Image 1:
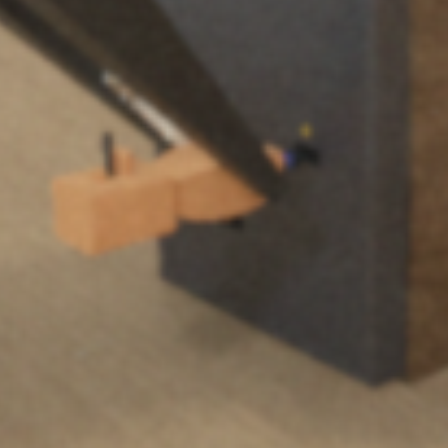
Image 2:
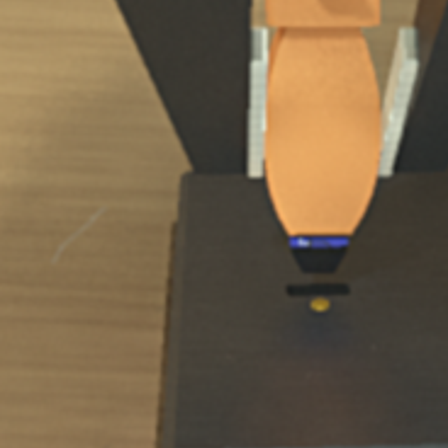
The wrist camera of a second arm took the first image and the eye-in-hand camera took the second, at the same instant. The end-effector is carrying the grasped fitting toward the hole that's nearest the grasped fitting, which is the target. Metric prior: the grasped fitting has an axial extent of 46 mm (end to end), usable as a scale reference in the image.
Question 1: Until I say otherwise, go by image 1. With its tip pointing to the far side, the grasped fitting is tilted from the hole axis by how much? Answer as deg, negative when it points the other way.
0
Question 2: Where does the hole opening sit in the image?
(307, 154)
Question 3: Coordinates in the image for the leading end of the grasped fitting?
(296, 155)
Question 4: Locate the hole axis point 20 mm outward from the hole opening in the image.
(219, 178)
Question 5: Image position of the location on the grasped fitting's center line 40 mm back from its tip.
(107, 207)
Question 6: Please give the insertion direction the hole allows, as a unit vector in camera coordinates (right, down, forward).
[0.68, -0.18, 0.71]
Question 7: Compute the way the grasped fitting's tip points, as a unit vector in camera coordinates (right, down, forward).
[0.68, -0.17, 0.71]
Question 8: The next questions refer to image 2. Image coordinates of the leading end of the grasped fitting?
(318, 271)
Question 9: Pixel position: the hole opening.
(318, 289)
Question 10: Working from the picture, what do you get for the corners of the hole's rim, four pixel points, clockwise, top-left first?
(285, 284), (348, 283), (351, 295), (287, 296)
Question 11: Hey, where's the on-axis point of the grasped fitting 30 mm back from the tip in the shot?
(321, 22)
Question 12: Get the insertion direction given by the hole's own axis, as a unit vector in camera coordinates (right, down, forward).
[-0.01, 0.90, 0.43]
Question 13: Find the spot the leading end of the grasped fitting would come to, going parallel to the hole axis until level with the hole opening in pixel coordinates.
(318, 290)
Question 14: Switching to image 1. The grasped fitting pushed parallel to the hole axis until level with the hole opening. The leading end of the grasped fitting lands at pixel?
(307, 152)
